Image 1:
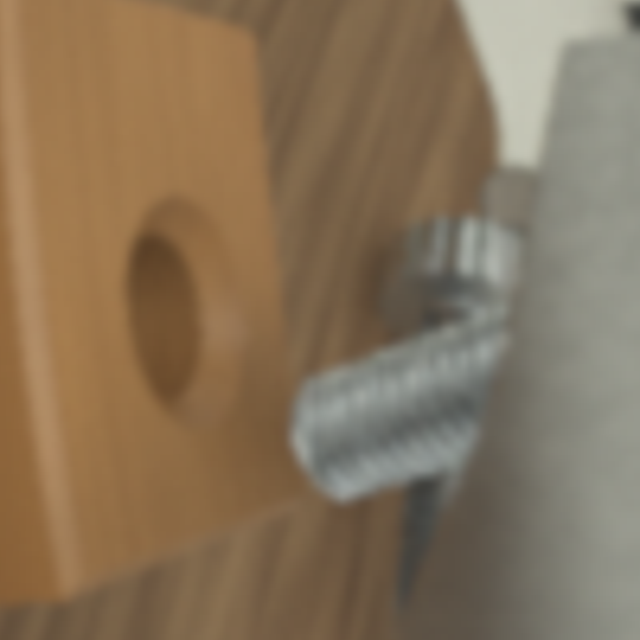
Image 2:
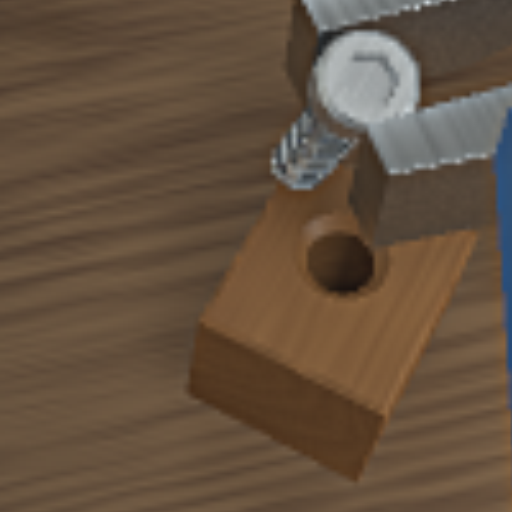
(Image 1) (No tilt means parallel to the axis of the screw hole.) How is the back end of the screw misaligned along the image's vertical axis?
Tilted up
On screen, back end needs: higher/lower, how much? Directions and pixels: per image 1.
Lower, 11°
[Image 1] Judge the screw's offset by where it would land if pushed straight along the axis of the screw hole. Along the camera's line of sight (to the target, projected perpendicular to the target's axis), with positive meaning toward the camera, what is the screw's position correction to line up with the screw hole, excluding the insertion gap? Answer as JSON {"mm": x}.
{"mm": 11.2}
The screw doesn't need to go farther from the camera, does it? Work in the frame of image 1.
No, it doesn't.
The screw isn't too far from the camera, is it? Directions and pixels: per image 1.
Yes, it is.
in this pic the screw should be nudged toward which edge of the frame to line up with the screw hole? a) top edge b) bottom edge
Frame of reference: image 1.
a
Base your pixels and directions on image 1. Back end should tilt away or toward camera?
away
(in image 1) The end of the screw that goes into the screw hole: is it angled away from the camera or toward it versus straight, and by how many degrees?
Away from the camera, 12°
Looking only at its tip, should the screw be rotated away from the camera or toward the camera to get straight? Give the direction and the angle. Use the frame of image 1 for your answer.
Toward the camera, 12°
